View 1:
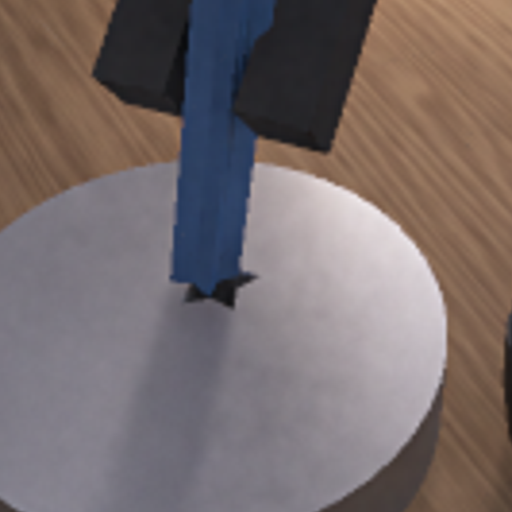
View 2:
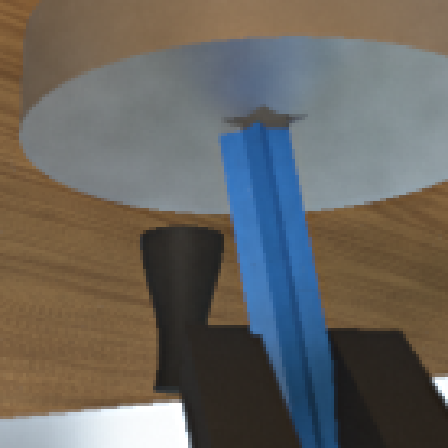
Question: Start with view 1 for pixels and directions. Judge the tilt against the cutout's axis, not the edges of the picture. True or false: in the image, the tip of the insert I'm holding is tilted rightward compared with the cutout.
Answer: False
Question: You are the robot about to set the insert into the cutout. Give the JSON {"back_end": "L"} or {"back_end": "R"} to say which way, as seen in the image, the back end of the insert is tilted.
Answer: {"back_end": "R"}
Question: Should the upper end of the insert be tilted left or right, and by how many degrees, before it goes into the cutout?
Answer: Left, 8 degrees
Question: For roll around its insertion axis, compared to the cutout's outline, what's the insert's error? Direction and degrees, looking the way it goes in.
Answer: Clockwise 12°
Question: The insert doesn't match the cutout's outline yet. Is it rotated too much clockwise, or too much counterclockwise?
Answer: It's rotated too much clockwise.
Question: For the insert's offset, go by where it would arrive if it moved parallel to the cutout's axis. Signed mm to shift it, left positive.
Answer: -2.2 mm
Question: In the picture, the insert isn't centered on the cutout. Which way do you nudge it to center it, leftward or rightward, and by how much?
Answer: Rightward, 2.2 mm
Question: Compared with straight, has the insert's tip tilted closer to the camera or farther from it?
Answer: Farther from the camera.
